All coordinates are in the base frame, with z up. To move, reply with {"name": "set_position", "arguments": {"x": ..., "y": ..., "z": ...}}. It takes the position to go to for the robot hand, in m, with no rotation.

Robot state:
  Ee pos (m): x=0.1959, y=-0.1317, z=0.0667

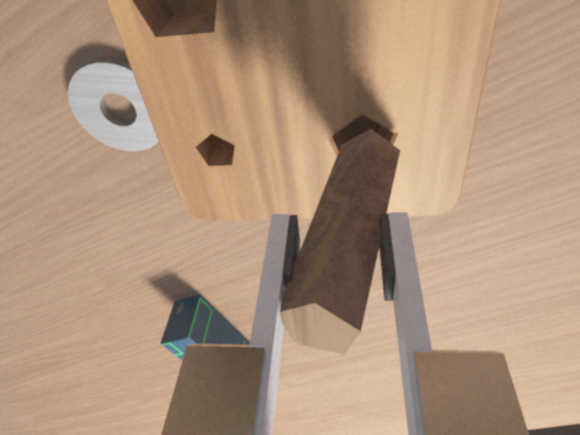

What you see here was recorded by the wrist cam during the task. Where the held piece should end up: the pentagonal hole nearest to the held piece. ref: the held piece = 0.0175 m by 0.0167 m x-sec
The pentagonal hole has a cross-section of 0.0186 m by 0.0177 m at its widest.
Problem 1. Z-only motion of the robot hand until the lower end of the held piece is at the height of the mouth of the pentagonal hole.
{"name": "set_position", "arguments": {"x": 0.1959, "y": -0.1317, "z": 0.0633}}
